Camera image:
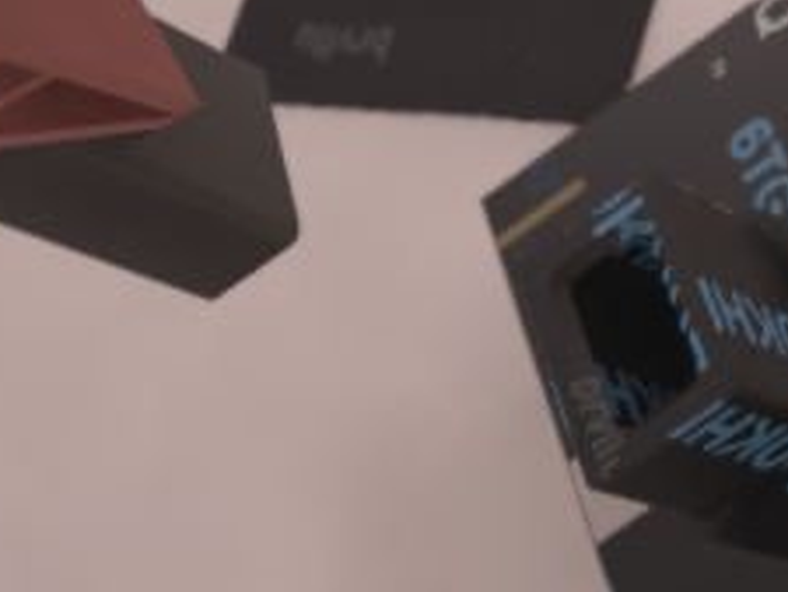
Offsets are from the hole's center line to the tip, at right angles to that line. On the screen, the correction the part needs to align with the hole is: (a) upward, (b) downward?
(a) upward
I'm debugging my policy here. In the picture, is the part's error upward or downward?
Downward
